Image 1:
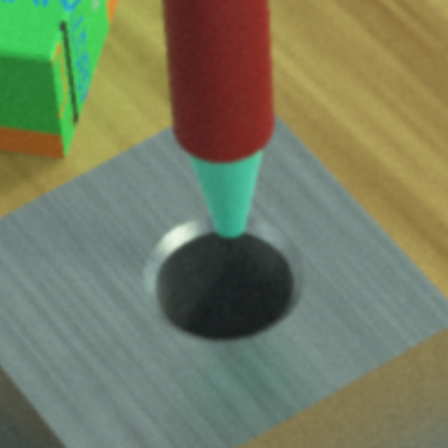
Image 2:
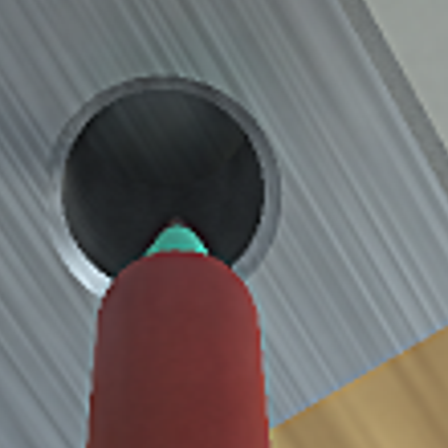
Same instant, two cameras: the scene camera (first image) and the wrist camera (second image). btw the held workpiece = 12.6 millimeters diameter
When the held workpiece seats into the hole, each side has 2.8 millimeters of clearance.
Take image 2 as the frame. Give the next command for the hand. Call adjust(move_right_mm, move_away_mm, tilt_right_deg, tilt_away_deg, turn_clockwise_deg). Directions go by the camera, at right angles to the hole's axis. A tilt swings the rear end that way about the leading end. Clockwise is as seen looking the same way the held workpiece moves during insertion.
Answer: adjust(-1.4, -0.8, 0, 0, 0)
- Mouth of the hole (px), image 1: (223, 277)
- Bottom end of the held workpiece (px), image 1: (232, 258)
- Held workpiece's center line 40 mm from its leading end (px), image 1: (218, 52)
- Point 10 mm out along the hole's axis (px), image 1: (220, 230)
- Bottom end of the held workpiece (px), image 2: (177, 224)
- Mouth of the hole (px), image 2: (162, 198)
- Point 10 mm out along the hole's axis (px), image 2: (161, 232)
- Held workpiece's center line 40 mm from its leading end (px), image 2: (178, 393)
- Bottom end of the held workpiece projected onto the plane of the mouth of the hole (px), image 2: (177, 207)
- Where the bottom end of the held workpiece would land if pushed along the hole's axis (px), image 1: (234, 282)
